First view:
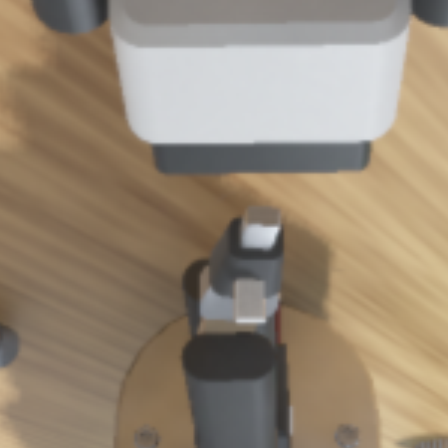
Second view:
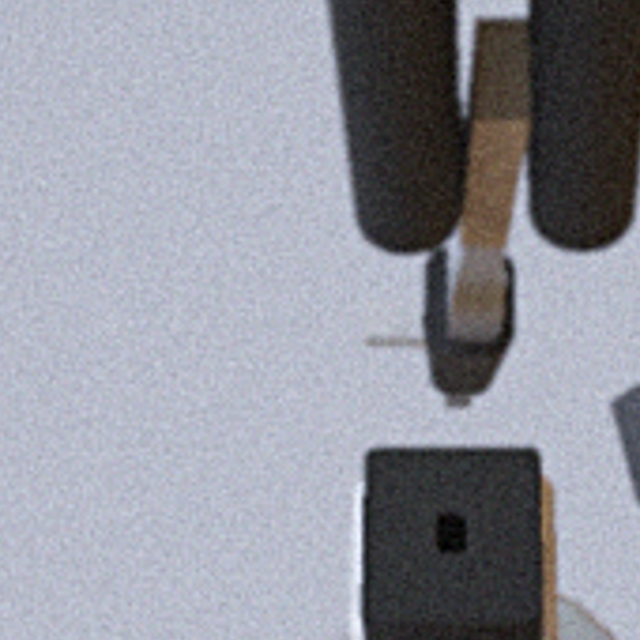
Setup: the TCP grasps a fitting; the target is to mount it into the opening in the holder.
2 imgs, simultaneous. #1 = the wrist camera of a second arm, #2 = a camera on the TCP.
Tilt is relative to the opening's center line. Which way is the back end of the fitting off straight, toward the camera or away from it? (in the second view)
Toward the camera, by 7.1°.

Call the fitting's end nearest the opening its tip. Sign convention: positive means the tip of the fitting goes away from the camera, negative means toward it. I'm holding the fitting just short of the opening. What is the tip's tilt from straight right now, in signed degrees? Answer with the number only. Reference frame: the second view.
7.1

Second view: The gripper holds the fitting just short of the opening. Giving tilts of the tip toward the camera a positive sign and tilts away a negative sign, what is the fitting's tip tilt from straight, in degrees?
-7.1°

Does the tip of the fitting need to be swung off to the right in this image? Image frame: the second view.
Yes.

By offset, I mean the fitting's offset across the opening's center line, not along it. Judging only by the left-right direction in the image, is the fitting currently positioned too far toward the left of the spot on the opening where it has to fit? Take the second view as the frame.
No
